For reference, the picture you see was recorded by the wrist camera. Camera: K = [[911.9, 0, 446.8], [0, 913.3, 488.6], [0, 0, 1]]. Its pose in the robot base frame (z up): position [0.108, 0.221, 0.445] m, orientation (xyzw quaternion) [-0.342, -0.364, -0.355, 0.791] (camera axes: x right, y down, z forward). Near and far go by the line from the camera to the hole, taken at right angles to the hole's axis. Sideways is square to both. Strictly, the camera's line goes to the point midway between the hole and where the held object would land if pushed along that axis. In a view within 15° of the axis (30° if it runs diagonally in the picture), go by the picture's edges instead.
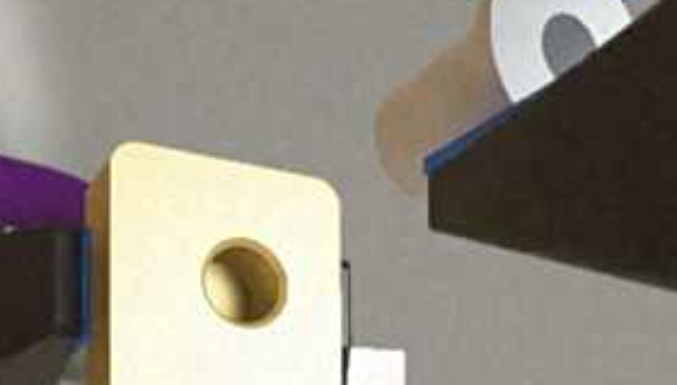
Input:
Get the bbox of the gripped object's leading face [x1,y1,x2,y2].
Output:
[374, 84, 473, 203]

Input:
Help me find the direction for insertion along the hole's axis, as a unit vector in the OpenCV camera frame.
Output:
[-0.55, 0.02, 0.84]

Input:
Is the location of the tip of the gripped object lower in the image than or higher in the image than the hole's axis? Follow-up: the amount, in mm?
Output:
Higher, 3 mm

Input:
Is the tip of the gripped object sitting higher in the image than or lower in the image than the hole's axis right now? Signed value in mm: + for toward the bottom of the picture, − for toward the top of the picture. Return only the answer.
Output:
-3

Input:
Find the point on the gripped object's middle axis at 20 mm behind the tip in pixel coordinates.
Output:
(565, 56)

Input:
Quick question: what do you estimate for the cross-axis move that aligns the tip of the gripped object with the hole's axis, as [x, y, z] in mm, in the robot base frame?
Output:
[1.2, 0.9, 4.7]

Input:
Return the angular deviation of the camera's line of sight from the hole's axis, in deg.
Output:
25°

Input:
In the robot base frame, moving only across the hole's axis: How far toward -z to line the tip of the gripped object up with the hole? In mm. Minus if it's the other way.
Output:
-5

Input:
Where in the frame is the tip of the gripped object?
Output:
(425, 144)

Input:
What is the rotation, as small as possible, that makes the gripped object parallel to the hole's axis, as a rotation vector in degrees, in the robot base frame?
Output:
[0, 0, 0]

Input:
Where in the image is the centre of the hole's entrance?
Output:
(246, 283)

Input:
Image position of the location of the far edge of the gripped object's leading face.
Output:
(465, 121)

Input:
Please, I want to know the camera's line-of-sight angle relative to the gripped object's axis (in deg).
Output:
38°

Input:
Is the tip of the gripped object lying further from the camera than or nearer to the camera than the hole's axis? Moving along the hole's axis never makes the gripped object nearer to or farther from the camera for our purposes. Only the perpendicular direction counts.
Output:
Nearer
